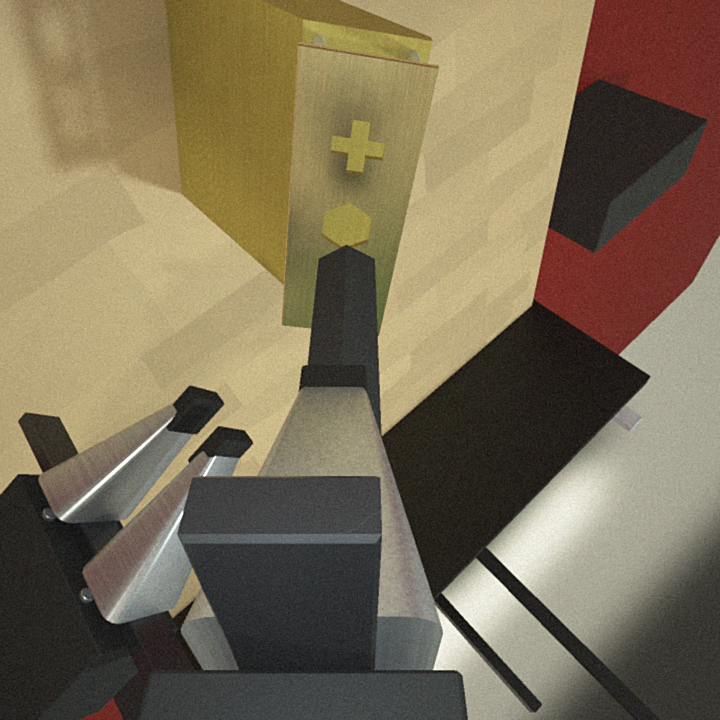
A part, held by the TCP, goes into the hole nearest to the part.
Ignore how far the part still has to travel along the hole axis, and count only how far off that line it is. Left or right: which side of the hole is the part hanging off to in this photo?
right

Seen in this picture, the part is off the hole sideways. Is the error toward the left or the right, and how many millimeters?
Toward the right, 0.7 mm

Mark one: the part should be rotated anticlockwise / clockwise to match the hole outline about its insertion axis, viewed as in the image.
clockwise

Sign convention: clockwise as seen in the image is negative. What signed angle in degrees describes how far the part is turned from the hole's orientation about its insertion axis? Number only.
8.3

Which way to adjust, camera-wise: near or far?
Far.

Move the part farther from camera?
Yes
